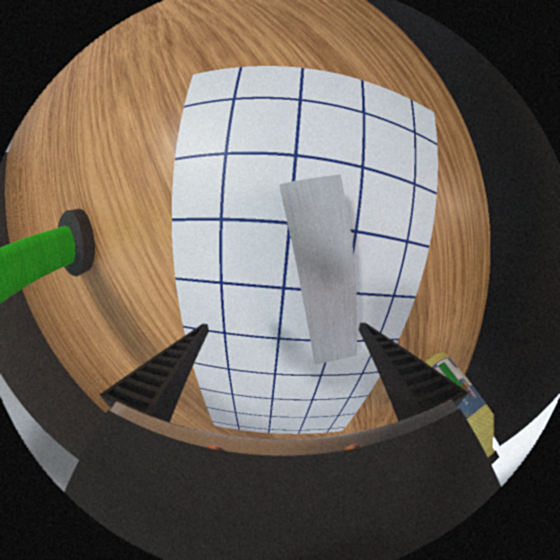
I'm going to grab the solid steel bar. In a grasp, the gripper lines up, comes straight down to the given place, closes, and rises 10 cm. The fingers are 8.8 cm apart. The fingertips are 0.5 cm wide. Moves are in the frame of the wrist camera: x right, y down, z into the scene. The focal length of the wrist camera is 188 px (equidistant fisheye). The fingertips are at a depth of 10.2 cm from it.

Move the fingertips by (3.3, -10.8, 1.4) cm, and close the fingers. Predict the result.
The fingers miss it, and close on air.

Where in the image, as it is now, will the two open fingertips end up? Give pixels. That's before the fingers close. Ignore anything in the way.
(266, 167) and (381, 175)

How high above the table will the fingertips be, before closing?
1.3 cm
